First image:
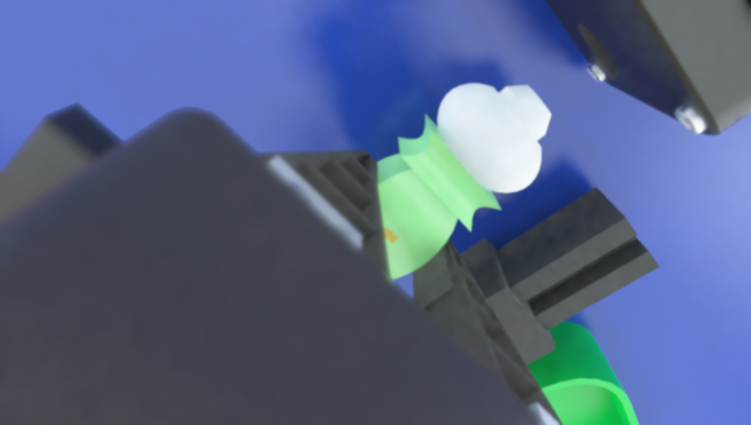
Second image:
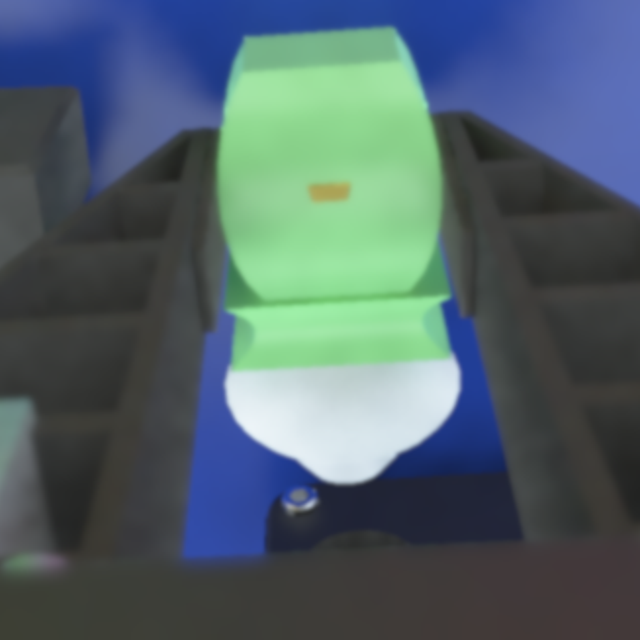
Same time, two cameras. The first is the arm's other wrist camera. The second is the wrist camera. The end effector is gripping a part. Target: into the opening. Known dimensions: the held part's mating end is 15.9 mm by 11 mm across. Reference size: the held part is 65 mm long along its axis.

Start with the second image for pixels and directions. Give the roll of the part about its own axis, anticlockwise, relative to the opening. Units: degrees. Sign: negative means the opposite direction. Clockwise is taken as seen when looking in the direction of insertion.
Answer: 0.0
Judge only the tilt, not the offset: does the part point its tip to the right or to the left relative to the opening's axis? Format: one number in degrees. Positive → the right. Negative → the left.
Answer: -0.4
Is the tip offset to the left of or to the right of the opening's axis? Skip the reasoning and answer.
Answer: left
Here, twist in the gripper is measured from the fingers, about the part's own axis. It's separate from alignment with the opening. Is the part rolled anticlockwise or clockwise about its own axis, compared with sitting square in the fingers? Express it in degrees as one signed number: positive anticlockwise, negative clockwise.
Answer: 0.0
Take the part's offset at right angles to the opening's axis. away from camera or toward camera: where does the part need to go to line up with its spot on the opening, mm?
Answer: toward camera, 2 mm
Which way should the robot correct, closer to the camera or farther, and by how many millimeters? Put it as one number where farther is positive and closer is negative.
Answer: -2 mm
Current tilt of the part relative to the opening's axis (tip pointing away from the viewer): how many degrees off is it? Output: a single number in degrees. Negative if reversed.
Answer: 1.2
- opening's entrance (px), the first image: (598, 50)
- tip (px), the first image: (539, 100)
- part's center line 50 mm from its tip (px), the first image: (388, 220)
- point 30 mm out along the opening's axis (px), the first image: (493, 134)
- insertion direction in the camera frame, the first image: [0.73, -0.59, -0.33]
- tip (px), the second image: (347, 466)
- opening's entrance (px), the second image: (361, 557)
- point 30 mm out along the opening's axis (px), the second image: (349, 397)
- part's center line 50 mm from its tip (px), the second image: (327, 158)
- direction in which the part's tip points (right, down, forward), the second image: [0.08, 0.89, 0.44]
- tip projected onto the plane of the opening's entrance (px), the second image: (353, 550)
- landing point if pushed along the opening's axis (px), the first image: (598, 53)
